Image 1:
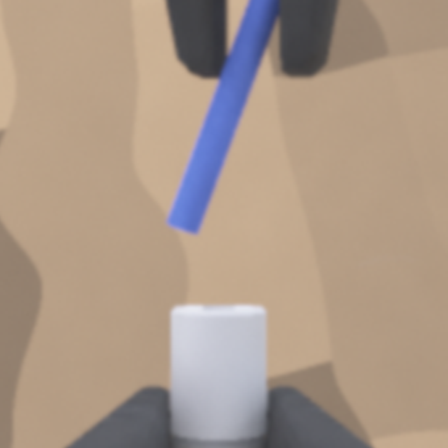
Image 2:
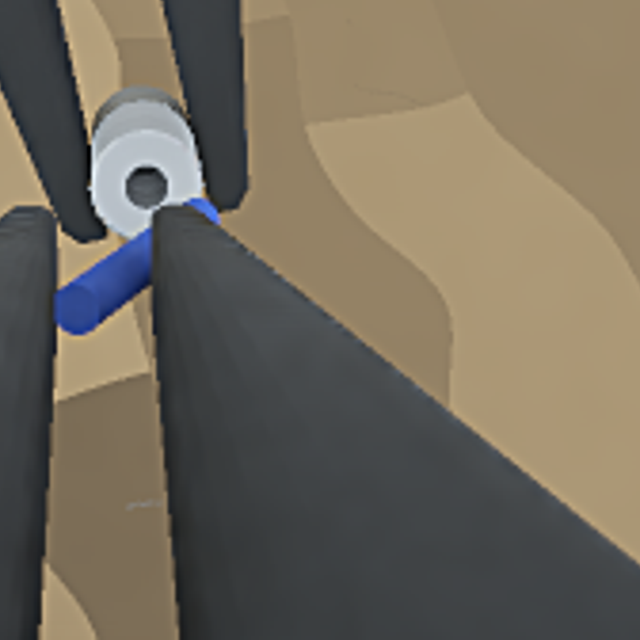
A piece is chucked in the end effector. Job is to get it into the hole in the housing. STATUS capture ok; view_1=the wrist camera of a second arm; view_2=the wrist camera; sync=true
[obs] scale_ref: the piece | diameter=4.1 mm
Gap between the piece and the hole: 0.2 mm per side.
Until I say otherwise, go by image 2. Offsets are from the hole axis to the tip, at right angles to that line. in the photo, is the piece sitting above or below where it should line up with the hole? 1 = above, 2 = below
2

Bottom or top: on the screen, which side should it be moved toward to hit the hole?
top

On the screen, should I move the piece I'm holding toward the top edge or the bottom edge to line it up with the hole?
top

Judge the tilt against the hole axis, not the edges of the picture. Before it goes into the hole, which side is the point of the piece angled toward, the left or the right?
It's angled toward the right.

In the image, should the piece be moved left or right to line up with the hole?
Left

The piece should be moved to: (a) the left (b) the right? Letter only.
a
